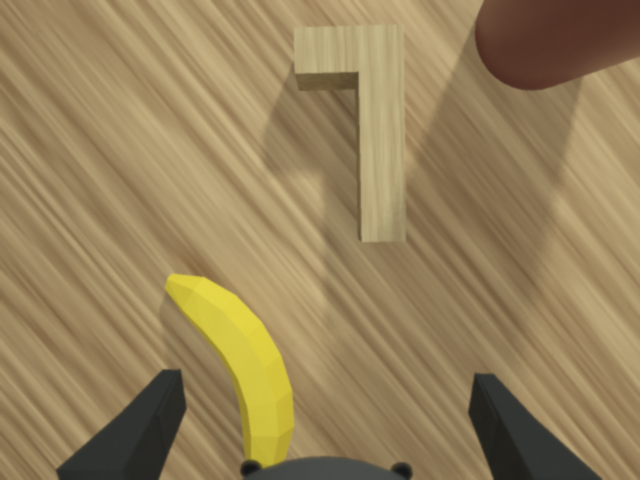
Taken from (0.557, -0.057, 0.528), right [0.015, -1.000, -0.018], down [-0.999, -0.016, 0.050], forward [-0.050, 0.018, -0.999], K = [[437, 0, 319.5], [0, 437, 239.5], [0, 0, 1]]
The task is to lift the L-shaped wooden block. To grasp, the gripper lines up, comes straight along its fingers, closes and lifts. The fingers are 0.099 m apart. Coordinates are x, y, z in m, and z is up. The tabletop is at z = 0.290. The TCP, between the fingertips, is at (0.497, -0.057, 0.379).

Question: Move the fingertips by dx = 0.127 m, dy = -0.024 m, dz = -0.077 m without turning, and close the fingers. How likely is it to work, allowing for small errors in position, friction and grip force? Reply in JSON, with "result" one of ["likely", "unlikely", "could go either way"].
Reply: {"result": "likely"}

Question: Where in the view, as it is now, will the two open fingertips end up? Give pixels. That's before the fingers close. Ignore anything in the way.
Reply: (279, 85) and (476, 85)

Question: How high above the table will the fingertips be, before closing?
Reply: 0.013 m
